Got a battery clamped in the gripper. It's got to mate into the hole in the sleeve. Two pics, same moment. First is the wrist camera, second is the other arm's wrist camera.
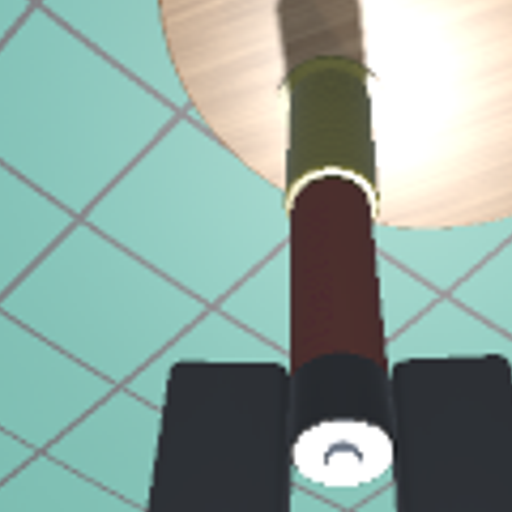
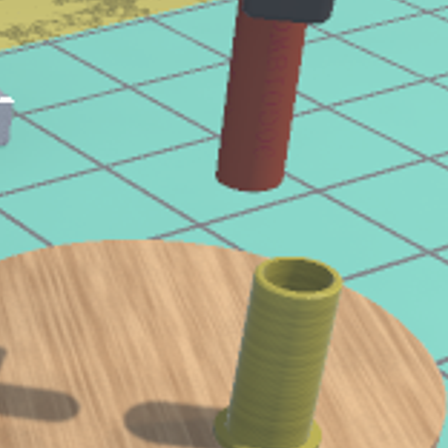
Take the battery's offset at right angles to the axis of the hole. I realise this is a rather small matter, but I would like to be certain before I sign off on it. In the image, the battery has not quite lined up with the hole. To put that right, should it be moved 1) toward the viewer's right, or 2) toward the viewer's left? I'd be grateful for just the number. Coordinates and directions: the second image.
1
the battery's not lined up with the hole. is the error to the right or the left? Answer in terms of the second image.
to the left
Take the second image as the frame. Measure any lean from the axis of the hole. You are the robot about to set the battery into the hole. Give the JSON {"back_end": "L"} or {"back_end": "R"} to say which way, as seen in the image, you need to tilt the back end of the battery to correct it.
{"back_end": "R"}
